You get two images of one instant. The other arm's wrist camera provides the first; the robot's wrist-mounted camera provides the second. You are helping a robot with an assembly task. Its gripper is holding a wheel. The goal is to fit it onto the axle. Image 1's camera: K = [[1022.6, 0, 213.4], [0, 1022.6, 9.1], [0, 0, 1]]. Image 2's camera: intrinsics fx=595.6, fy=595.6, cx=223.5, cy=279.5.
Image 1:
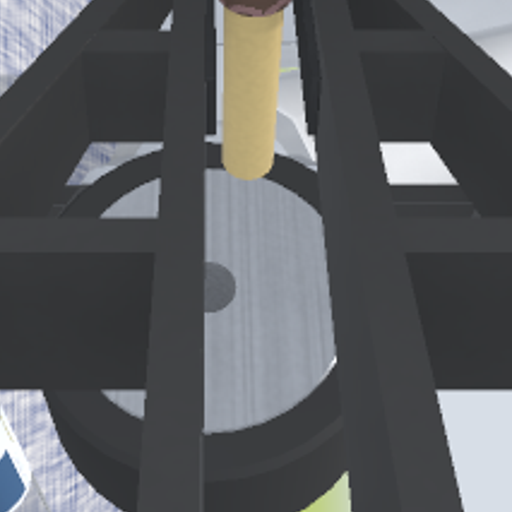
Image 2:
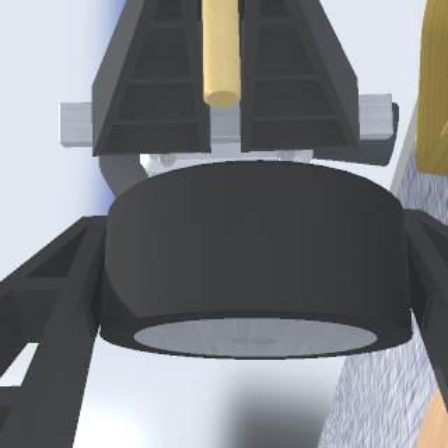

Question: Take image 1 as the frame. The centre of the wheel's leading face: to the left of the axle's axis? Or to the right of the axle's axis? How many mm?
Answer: 4 mm left

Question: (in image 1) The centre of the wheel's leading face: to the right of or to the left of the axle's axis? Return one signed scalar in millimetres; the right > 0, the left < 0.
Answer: -4

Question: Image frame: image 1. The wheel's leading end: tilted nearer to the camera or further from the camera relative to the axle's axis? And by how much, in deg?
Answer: 0°

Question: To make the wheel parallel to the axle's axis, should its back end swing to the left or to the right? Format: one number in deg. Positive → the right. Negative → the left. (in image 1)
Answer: -2

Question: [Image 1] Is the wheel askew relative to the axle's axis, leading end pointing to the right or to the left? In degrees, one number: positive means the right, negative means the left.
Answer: -2

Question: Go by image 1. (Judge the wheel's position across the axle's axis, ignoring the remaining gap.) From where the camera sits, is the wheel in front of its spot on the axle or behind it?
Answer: in front
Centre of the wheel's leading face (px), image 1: (208, 287)
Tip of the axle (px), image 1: (247, 160)
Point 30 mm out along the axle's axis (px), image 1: (241, 300)
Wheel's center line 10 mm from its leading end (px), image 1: (211, 329)
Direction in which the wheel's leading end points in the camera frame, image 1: [-0.03, -0.70, -0.72]
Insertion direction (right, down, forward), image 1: [0.00, -0.69, -0.72]
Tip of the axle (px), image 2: (222, 99)
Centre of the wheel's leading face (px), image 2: (254, 221)
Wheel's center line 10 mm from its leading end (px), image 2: (254, 290)
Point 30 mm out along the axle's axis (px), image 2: (227, 308)
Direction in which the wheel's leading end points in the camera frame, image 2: [0.01, -0.97, 0.25]
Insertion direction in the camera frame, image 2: [-0.02, -0.96, 0.26]
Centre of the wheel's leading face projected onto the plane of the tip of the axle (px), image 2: (250, 119)
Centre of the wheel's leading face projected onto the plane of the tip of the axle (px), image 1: (207, 206)

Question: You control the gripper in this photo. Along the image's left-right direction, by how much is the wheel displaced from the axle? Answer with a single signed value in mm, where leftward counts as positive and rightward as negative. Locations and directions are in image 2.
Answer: -4 mm

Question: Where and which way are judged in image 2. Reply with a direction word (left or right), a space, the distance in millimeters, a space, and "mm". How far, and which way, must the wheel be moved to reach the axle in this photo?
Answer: left 4 mm
